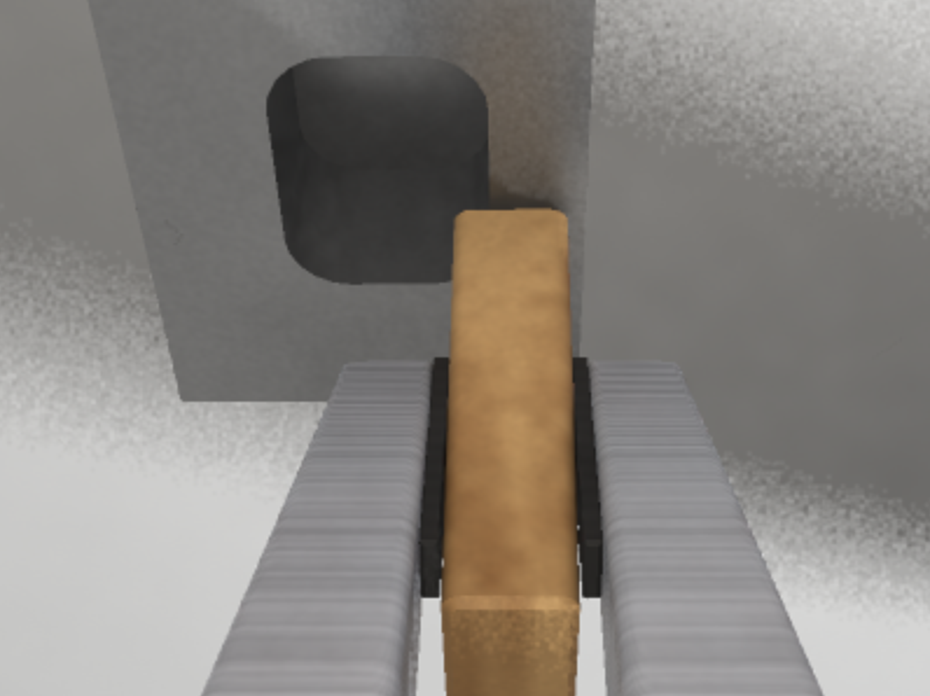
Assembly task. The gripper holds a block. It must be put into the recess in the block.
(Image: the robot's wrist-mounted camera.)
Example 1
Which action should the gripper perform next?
Move the block 10.2 mm to the left and 9.5 mm nearer to the camera. Then slide it straight in.
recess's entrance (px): (382, 178)
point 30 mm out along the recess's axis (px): (358, 493)
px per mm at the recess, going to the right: 13.3
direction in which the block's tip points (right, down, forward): [0.02, -0.76, 0.65]
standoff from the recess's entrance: 0.2 mm
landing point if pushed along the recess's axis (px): (511, 273)
